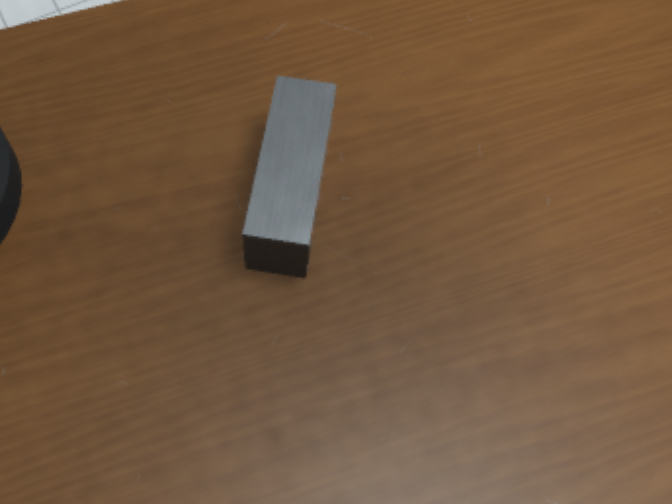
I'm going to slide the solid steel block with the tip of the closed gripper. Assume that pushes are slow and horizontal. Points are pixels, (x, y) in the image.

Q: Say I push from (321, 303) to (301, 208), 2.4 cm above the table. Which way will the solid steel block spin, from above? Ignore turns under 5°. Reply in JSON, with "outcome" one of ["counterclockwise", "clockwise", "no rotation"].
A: {"outcome": "no rotation"}
